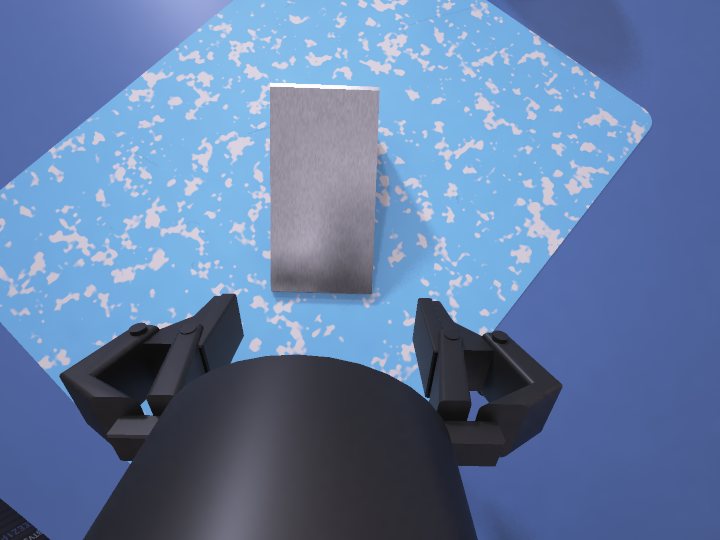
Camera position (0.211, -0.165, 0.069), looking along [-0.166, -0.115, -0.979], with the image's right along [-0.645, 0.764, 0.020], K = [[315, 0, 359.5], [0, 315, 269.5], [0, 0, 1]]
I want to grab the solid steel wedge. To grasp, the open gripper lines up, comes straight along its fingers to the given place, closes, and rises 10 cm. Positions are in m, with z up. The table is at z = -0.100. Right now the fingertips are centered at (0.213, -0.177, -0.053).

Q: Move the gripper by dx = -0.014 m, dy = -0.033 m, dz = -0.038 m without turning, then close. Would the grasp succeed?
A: No.

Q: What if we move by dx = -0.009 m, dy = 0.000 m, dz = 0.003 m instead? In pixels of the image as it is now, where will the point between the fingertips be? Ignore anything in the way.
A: (343, 298)

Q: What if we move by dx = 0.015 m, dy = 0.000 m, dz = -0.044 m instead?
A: (315, 344)

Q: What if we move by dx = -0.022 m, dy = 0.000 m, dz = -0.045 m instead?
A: (362, 289)

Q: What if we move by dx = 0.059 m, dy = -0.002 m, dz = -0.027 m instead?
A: (240, 422)

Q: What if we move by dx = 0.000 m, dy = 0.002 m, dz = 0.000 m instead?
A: (332, 320)

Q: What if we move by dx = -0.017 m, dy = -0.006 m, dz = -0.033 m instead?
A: (346, 287)
